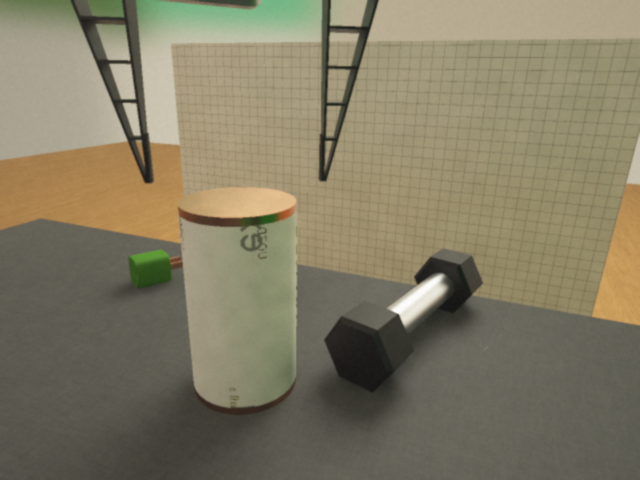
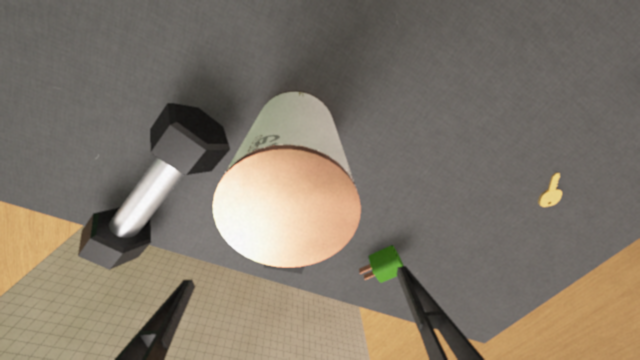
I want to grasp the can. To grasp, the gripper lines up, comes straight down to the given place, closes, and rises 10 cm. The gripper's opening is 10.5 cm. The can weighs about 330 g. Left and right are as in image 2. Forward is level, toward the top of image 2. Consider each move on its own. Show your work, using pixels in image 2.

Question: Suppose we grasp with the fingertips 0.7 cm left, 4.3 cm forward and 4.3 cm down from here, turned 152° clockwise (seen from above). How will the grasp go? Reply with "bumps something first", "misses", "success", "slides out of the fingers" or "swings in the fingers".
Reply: Open fingertips: (213, 204) and (365, 119)
Their height above the table: 8.2 cm
Way in: clear.
The fingers overlap it by 4.0 cm from their tips.
Width at the pads: 6.4 cm
Once gripped, the pads press on it about 10° from head-on.
Weight: about 330 g
Center of mass: (293, 159), 0.8 cm horizontally from the middle of where it's gripped
The pads can hold that.
Answer: success

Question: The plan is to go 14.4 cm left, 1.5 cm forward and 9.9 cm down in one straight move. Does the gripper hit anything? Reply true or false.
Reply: Path of the gripper's tip: (296, 276) to (118, 169)
Height above the table: 12.5 cm to 2.6 cm
After 4.5 cm, a finger hits the can at (328, 257).
Answer: true

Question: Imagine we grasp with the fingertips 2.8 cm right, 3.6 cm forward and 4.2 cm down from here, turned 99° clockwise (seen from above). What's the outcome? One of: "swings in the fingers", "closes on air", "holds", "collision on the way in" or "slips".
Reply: Open fingertips: (329, 240) and (361, 82)
Their height above the table: 8.3 cm
Way in: clear.
The fingers overlap it by 3.9 cm from their tips.
They meet a corner or a slope.
That's too steep for friction to hold.
Answer: slips

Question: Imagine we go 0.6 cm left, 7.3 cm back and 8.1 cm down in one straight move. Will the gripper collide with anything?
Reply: Path of the gripper's tip: (296, 276) to (295, 257)
Height above the table: 12.5 cm to 4.4 cm
Nothing is in the way.
Answer: No.

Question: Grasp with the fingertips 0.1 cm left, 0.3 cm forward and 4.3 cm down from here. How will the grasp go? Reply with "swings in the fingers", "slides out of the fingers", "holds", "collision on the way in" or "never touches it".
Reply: Open fingertips: (215, 224) and (375, 215)
Their height above the table: 8.2 cm
Way in: clear.
The fingers overlap it by 4.0 cm from their tips.
They meet a corner or a slope.
That's too steep for friction to hold.
Answer: slides out of the fingers

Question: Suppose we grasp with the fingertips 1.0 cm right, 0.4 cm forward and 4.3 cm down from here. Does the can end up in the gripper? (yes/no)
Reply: Open fingertips: (232, 221) and (391, 213)
Their height above the table: 8.2 cm
Way in: clear.
The fingers overlap it by 4.0 cm from their tips.
They meet a corner or a slope.
That's too steep for friction to hold.
Answer: no

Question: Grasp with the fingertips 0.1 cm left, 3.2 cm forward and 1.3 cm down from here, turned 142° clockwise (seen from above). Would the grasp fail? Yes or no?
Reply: Open fingertips: (223, 261) and (380, 146)
Their height above the table: 11.2 cm
Way in: clear.
The fingers overlap it by 1.0 cm from their tips.
Width at the pads: 6.5 cm
Once gripped, the pads press on it about 5° from head-on.
Weight: about 330 g
Center of mass: (293, 159), 0.5 cm horizontally from the middle of where it's gripped
The pads can hold that.
Answer: No

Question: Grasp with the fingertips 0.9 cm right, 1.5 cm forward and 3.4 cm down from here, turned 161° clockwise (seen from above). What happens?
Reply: Open fingertips: (235, 238) and (396, 185)
Their height above the table: 9.1 cm
Way in: clear.
The fingers overlap it by 3.1 cm from their tips.
They meet a corner or a slope.
That's too steep for friction to hold.
Answer: It slips out as the fingers close.
